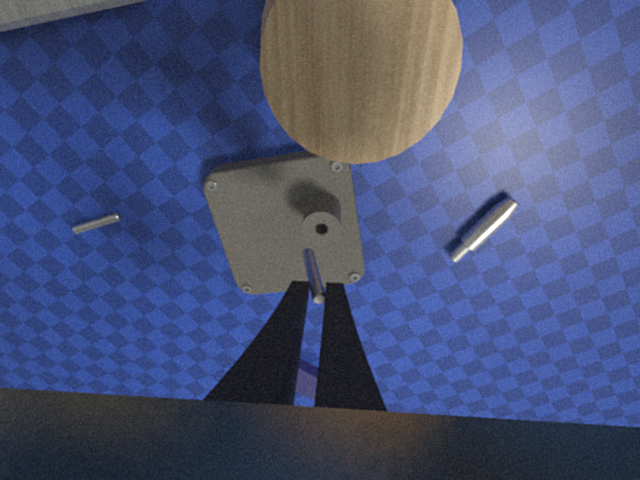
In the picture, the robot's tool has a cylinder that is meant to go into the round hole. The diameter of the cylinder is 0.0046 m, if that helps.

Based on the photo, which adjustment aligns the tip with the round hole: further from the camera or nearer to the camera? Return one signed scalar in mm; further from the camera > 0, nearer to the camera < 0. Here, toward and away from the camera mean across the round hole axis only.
1.1
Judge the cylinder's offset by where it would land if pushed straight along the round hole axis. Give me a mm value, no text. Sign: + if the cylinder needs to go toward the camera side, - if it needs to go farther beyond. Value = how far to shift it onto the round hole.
-1.1
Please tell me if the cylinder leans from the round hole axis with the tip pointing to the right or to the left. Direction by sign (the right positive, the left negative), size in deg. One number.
-12
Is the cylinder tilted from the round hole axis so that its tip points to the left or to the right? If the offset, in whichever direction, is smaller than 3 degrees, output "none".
left
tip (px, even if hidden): (307, 252)
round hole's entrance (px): (321, 229)
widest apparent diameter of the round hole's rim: 13 px
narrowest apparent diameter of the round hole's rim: 11 px
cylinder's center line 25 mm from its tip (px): (317, 293)
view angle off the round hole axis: 30 degrees
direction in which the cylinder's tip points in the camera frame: [-0.14, -0.54, 0.83]
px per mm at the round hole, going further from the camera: 2.0
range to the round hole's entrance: 17.6 cm
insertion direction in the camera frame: [0.06, -0.54, 0.84]
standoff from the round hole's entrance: 20.6 mm
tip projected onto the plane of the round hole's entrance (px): (311, 226)
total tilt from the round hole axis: 12 degrees
